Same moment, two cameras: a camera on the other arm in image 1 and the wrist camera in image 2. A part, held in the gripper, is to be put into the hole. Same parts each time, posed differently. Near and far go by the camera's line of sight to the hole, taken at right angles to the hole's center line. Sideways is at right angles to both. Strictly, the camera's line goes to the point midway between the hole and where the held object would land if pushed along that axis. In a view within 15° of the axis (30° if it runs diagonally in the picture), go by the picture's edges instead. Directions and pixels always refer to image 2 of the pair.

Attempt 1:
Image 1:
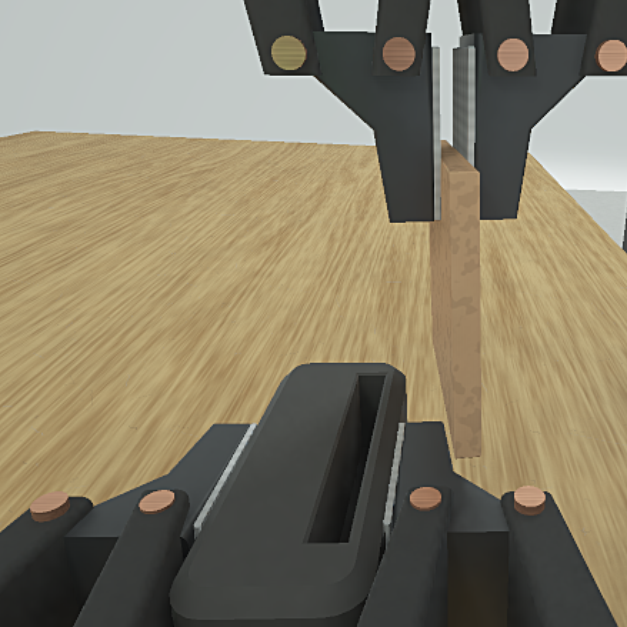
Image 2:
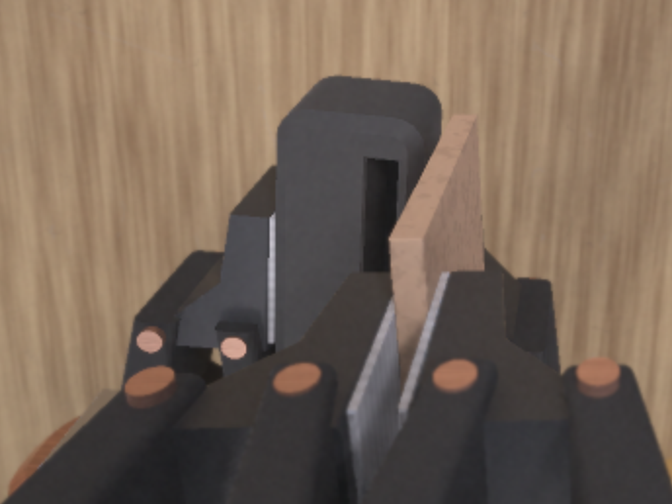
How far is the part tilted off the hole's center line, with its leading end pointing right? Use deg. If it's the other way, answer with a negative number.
1
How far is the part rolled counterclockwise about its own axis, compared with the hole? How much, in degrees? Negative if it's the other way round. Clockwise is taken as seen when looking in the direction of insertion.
7
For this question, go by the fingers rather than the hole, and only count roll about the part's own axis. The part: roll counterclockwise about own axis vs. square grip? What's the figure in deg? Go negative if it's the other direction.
0
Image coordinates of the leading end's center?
[471, 232]
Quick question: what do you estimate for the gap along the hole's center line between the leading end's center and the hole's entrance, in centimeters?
0.26 cm

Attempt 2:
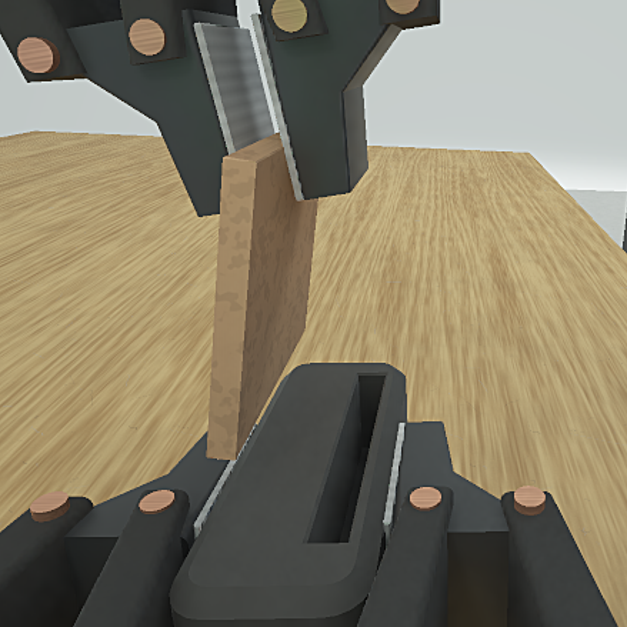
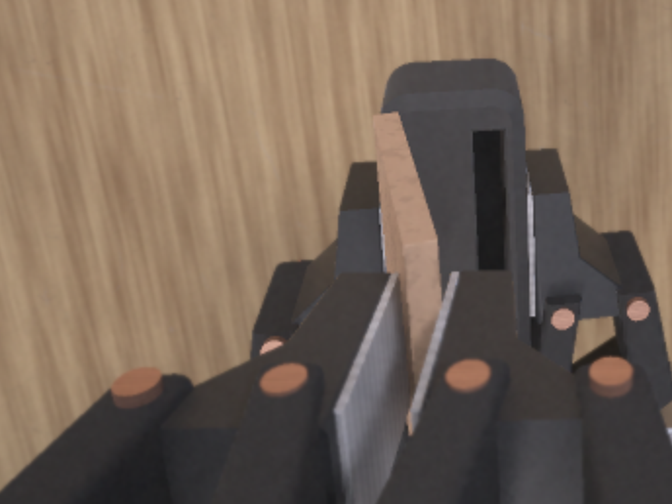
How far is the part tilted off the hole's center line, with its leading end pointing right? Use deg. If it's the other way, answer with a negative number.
-9
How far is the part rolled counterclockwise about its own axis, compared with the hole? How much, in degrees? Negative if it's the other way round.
0
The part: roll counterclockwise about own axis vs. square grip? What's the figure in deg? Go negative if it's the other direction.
0
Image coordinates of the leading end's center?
[395, 231]
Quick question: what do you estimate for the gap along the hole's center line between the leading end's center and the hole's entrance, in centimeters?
0.65 cm

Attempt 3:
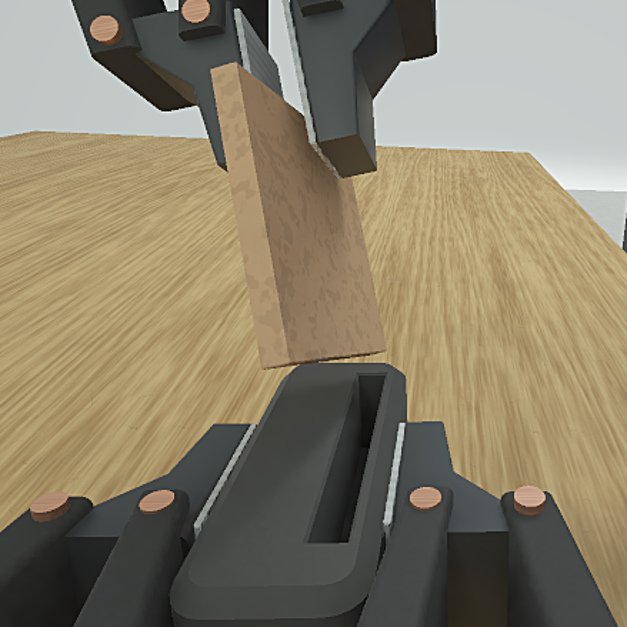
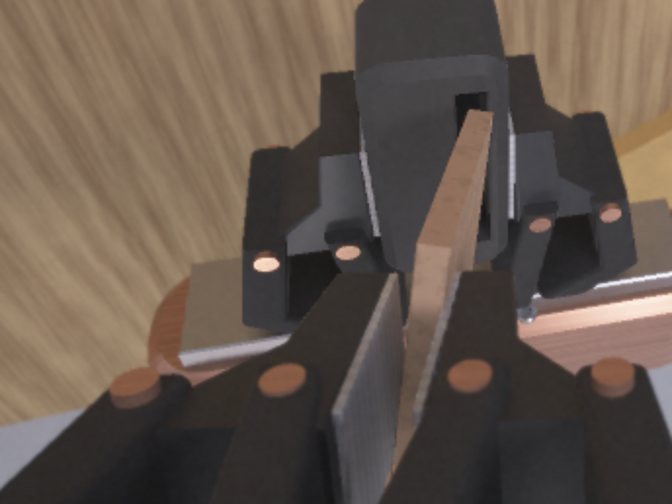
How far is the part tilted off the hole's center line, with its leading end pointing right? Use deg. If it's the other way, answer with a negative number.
11
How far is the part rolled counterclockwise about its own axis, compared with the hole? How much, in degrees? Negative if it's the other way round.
-8
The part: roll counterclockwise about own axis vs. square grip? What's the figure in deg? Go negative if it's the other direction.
-10
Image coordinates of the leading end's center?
[466, 226]
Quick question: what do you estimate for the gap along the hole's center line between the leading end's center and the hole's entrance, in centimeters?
1.34 cm

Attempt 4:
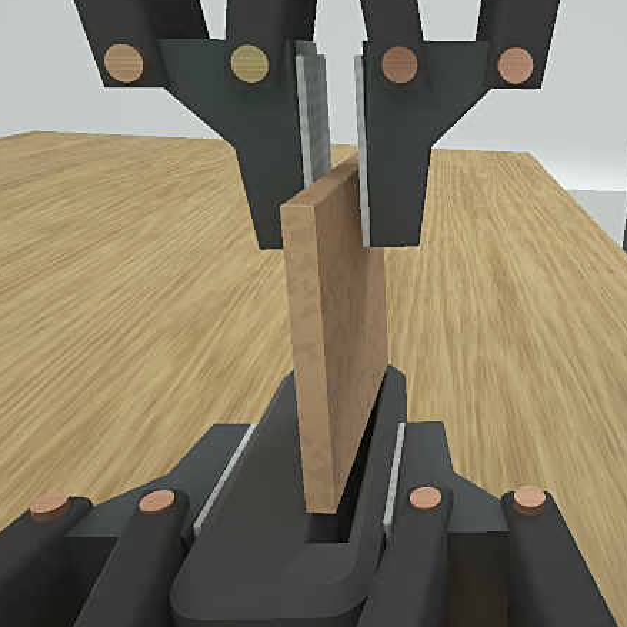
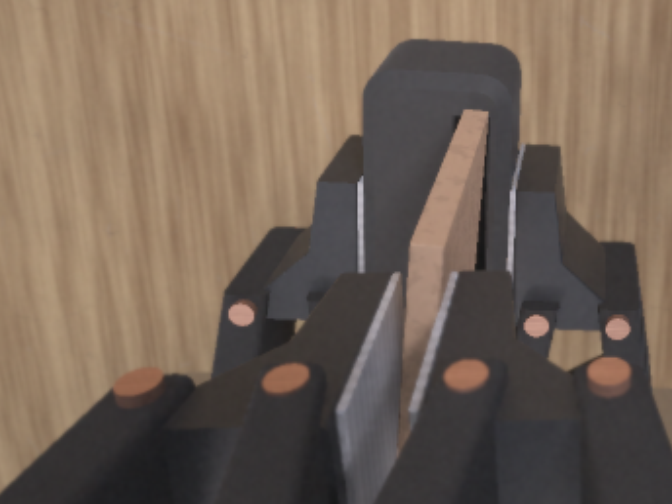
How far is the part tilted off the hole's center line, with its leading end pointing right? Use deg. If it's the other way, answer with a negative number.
0
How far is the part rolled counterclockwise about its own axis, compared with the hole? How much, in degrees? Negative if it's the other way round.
-3
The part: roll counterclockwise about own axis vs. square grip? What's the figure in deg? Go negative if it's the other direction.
-7
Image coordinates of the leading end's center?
[466, 226]
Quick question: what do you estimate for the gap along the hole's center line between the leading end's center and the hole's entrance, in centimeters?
0.12 cm

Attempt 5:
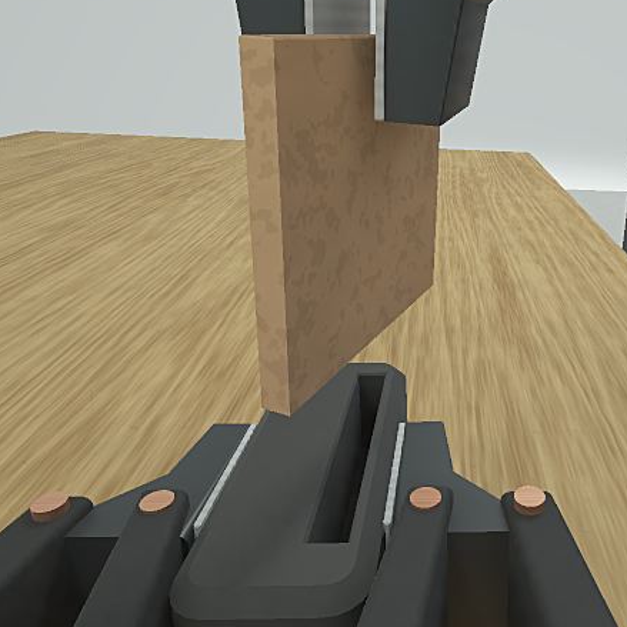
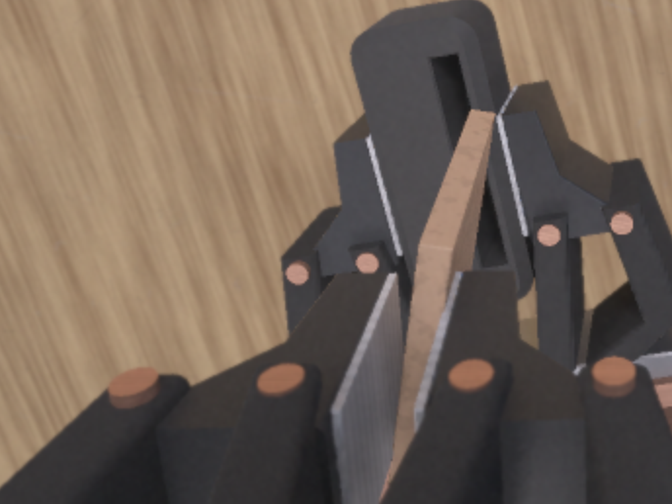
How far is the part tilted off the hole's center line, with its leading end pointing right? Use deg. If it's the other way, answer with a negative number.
-4
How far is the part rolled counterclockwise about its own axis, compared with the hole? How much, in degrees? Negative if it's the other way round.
-21
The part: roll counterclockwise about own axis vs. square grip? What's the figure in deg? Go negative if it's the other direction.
-10
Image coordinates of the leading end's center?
[466, 226]
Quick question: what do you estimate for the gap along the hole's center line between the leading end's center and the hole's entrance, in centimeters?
2.09 cm

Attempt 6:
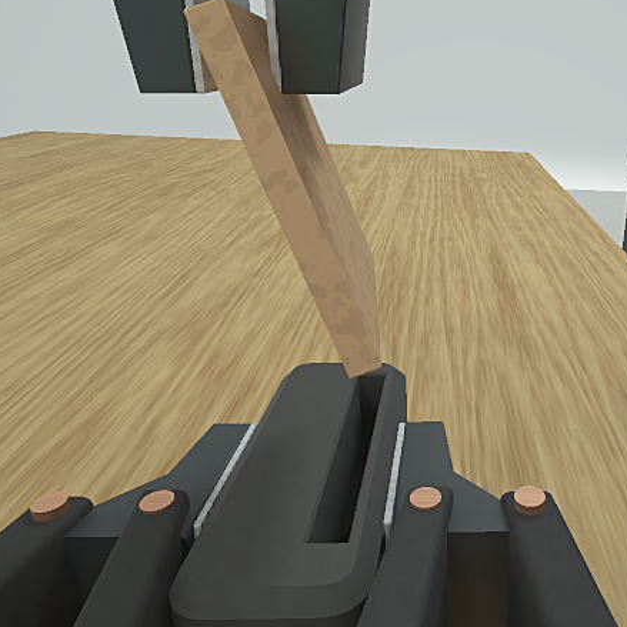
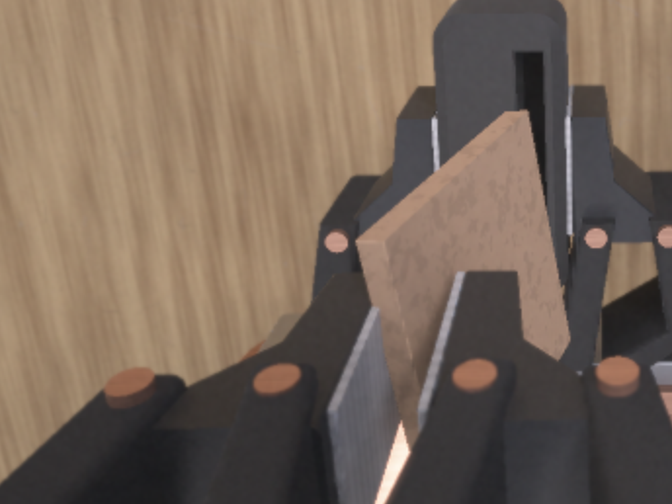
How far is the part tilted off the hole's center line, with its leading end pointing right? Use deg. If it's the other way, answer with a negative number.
18
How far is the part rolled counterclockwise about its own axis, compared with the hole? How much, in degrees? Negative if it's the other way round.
9
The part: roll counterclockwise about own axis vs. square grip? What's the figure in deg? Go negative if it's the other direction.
9
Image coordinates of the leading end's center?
[539, 229]
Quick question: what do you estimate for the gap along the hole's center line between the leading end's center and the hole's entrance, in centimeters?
2.51 cm
